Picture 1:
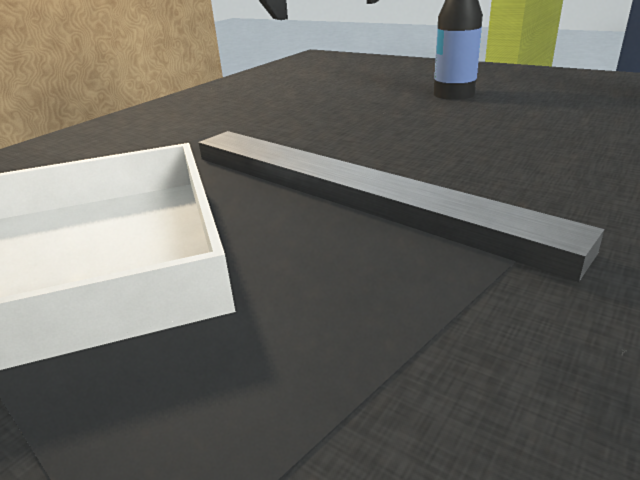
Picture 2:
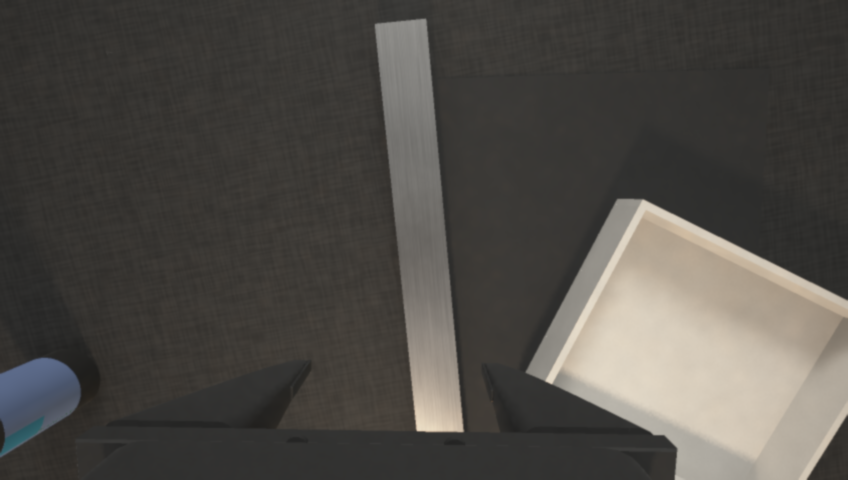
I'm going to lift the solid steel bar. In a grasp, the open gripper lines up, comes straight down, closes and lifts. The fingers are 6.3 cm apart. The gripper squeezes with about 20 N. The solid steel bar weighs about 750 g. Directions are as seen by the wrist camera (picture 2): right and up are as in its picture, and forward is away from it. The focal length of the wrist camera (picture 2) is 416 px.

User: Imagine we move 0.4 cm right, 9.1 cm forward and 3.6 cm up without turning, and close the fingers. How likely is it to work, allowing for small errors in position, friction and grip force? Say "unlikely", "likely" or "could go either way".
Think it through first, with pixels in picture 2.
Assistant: Open fingertips: [360, 257] and [466, 259]
Their height above the table: 0.5 cm
Way in: clear.
The fingers overlap it by 0.8 cm from their tips.
Width at the pads: 2.8 cm
Once gripped, the pads press on it about 5° from head-on.
Weight: about 750 g
Center of mass: [423, 259], 0.1 cm horizontally from the middle of where it's gripped
The pads can hold that.
Answer: likely

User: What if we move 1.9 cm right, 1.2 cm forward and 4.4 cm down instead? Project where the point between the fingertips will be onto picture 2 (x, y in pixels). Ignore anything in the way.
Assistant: [445, 466]

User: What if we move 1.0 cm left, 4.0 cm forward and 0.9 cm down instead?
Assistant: [379, 358]
